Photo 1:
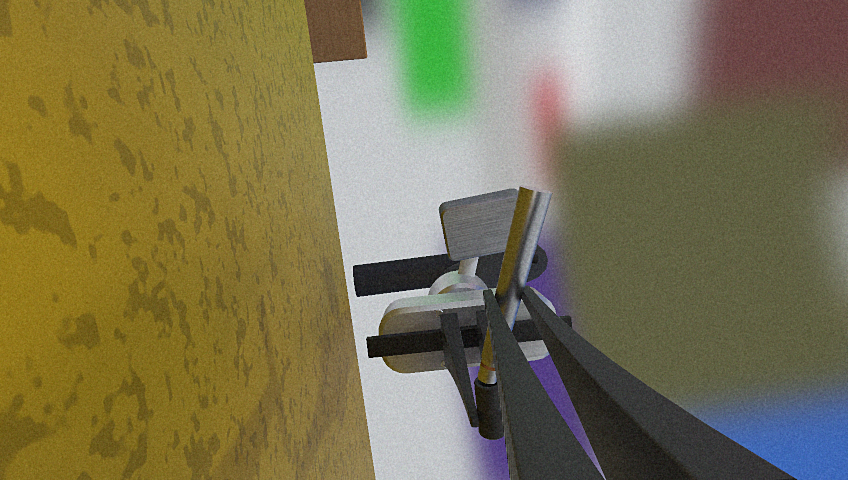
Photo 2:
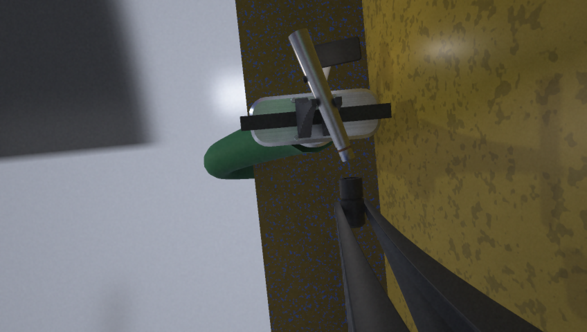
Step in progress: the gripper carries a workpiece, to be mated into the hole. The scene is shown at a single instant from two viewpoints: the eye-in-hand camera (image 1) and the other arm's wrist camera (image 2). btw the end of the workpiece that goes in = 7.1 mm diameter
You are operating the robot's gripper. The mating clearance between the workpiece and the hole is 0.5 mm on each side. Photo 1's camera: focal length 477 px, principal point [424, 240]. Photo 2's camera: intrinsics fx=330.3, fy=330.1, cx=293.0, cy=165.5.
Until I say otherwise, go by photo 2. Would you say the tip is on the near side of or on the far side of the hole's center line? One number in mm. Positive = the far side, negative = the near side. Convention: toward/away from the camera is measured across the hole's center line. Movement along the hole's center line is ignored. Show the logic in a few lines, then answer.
Photo 2: tip at [348, 159], hole at [350, 177]
Photo 1: tip at [486, 378], hole at [488, 380]
Let g be the gap along the axis, d the offset away from photo 2's camera, and s the offset to the right in photo 2
s ≈ 0.0 mm
In photo 2 it looks 9.8 mm out along the axis: 1.0 g + 0.1 d = 9.8
In photo 1 it looks 0.8 mm out along the axis: 0.84 g - 0.54 d + 0.03 s = 0.8
Solving: g = 8.6 mm, d = 11.9 mm
Answer: 11.9
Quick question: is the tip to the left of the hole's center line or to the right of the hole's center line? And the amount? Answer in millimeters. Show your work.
Tip at [348, 159], hole at [350, 177]
Gap along the axis ≈ 8.7 mm
Pushed straight in, it lands at [350, 175]
Its miss has a component of 0.1 px left
Scale that way ≈ 1.99 px/mm
Offset = 0.1 / 1.99 = 0.1 mm
Answer: Left, 0.1 mm
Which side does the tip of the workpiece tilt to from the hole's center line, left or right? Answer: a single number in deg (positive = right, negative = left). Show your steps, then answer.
Tip at [348, 159]
50 mm back along its center line: [312, 70]
If it were straight, that would be at [341, 63]
The difference has a component of 28.6 px left
At about 1.94 px/mm, that's 28.6 / 1.94 = 14.7 mm
Its rear end leans asin(14.7 / 50) = 17° that way, so its tip points right
Answer: 17
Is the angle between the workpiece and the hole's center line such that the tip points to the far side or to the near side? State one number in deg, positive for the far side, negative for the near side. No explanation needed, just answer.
3
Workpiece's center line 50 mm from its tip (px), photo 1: [520, 248]
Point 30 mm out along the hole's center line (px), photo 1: [482, 310]
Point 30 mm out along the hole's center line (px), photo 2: [345, 117]
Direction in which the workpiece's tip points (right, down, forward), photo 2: [0.38, 0.92, 0.05]
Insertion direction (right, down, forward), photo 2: [0.09, 1.00, 0.05]
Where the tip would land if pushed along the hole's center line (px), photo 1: [488, 399]
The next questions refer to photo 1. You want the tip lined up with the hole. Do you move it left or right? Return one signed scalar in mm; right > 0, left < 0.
0.6
